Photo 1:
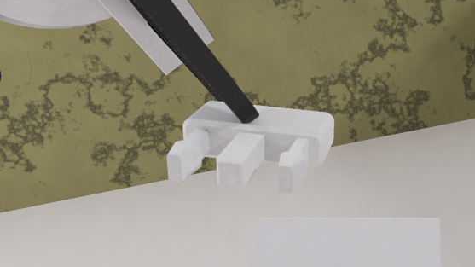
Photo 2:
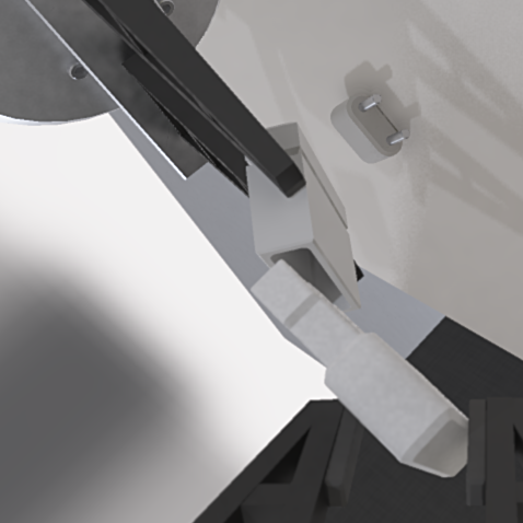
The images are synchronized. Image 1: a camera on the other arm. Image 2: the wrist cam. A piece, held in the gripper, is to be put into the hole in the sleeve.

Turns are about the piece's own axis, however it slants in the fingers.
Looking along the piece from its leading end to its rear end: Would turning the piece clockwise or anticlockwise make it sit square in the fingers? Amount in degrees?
Anticlockwise, 10°
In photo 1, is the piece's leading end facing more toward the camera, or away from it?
Toward
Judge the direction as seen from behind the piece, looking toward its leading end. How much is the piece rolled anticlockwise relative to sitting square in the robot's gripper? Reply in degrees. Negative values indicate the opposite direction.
10
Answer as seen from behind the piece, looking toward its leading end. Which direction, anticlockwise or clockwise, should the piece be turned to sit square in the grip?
Clockwise
